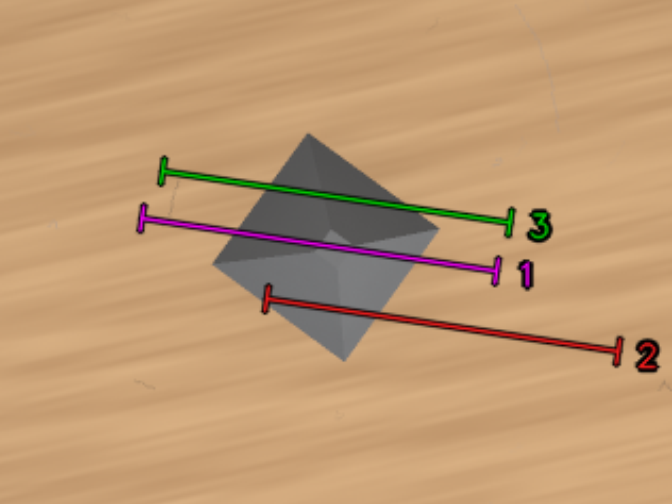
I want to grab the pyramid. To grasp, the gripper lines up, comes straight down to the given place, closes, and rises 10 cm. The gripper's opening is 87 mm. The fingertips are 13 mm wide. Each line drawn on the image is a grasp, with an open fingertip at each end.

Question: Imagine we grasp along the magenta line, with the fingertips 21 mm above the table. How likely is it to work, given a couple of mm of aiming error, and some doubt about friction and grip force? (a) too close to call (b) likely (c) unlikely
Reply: c
